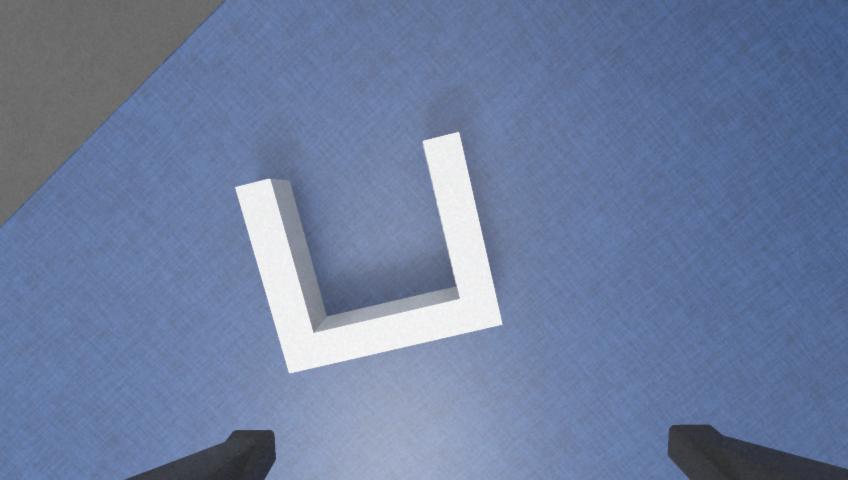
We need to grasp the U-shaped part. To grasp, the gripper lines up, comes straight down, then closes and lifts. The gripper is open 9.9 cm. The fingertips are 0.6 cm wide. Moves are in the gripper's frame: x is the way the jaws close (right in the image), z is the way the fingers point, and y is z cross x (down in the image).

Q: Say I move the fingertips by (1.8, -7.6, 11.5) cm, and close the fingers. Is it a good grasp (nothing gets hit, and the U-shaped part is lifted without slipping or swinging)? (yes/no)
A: yes

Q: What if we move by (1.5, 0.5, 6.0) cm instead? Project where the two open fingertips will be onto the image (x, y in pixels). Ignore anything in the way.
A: (367, 364) and (615, 361)

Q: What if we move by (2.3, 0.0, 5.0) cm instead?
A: (386, 362) and (651, 358)
